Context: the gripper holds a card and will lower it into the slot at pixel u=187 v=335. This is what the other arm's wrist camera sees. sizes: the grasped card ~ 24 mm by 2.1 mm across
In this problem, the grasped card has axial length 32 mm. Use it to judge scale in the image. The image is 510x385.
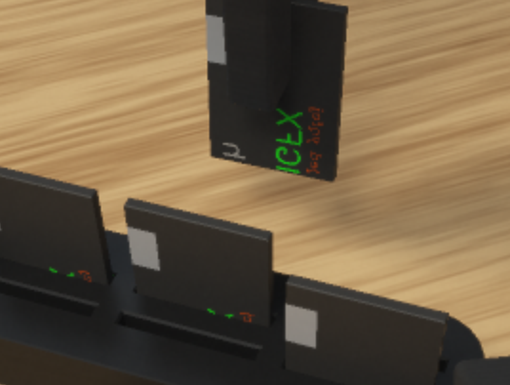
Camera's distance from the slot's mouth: 18.1 cm
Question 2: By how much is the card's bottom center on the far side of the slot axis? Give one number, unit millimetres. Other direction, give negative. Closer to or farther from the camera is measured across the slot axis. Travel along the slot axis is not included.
+38.5
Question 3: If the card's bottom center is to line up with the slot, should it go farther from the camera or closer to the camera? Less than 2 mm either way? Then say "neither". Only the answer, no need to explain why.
Closer
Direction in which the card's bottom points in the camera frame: [0.00, 0.67, 0.74]
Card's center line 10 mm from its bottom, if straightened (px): (272, 122)
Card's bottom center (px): (272, 167)
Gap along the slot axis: 1.5 mm
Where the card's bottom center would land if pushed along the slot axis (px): (272, 173)
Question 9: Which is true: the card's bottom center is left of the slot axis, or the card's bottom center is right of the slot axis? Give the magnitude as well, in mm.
16.3 mm right
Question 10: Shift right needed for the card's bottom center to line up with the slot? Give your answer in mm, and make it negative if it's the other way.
-16.3
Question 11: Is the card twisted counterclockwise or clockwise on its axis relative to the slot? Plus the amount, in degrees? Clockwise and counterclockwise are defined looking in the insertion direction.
0°
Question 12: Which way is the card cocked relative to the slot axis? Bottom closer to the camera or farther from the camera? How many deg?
7° closer
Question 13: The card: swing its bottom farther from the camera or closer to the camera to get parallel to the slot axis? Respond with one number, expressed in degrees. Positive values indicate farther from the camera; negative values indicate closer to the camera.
+7
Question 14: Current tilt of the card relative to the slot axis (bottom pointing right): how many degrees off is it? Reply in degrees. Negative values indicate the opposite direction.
-2
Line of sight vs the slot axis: 41°
